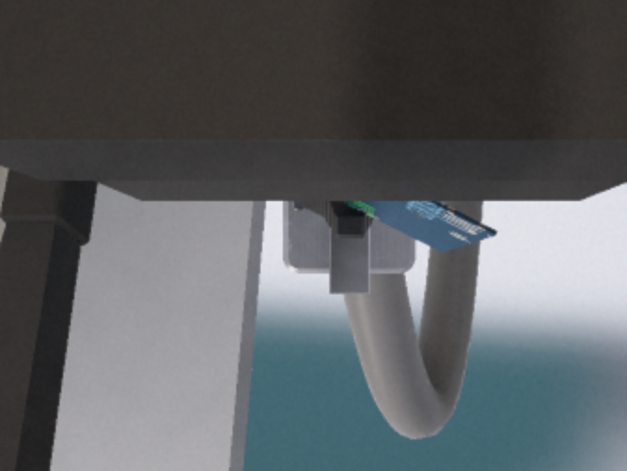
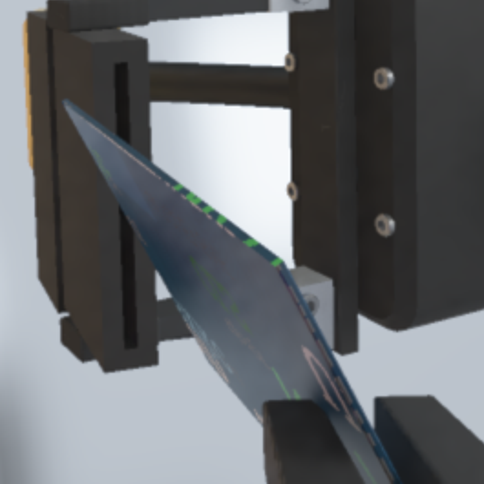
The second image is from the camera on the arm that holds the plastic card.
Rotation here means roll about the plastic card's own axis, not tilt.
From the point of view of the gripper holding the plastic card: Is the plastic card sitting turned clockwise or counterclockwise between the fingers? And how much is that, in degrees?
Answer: counterclockwise, 26.6°
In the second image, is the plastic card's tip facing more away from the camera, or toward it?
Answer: away
